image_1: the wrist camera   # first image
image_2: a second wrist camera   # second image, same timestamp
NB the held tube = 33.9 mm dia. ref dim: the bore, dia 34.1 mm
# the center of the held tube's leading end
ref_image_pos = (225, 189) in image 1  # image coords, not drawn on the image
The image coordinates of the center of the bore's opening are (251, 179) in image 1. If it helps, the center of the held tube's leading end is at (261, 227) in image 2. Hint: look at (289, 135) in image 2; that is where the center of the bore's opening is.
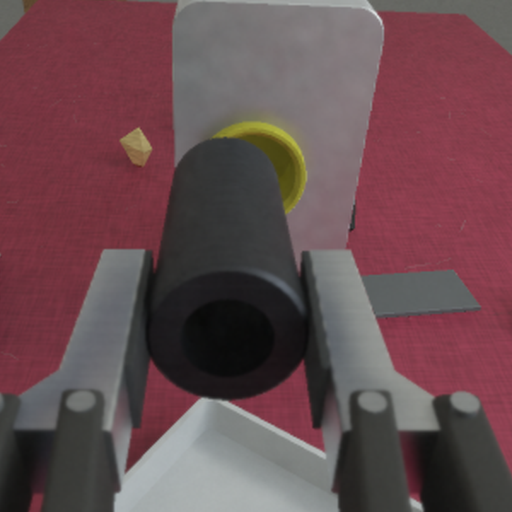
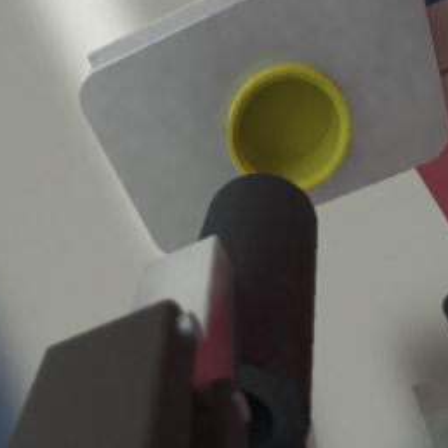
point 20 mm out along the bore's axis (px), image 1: (253, 206)
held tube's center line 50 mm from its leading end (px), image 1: (226, 263)
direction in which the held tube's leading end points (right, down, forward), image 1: [-0.01, -0.52, 0.85]
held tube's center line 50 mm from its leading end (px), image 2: (244, 324)
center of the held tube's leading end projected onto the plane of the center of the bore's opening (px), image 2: (258, 180)
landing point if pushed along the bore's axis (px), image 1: (225, 140)
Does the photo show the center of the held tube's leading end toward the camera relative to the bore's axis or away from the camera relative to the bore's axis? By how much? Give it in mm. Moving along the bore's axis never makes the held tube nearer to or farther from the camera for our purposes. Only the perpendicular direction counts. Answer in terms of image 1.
toward, 16.3 mm
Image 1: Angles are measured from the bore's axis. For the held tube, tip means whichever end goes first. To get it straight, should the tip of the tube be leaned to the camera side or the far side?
Lean it 7° to the camera side.
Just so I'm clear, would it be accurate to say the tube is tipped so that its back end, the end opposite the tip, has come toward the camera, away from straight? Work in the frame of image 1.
Yes
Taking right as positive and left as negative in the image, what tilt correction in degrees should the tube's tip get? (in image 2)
-7°
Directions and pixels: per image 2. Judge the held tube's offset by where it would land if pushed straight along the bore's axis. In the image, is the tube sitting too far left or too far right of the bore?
Left
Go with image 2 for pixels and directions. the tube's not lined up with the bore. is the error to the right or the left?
to the left
